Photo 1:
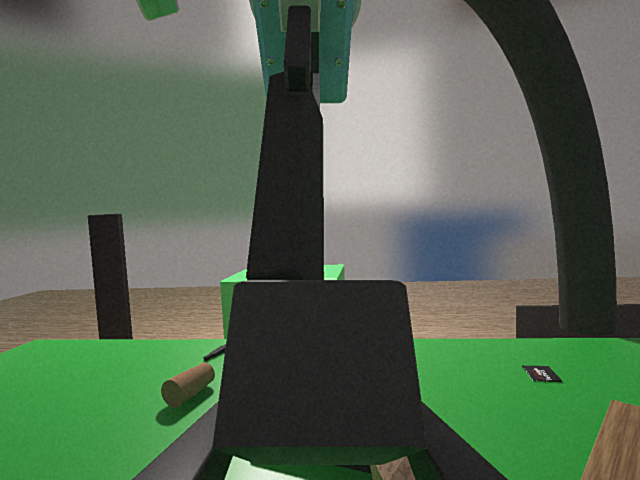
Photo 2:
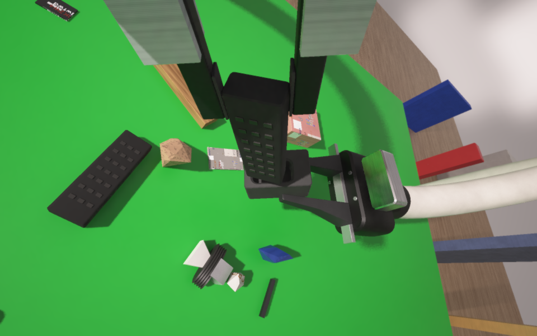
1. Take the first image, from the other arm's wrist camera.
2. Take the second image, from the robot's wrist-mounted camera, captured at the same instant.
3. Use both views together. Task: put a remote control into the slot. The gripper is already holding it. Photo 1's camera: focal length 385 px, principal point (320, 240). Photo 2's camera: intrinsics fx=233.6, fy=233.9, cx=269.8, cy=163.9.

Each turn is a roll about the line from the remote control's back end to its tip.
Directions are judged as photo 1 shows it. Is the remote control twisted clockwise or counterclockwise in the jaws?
Counterclockwise
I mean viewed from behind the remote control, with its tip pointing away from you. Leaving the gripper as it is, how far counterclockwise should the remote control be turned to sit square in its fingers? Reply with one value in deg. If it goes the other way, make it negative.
18.0
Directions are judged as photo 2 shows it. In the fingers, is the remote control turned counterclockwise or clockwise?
Clockwise
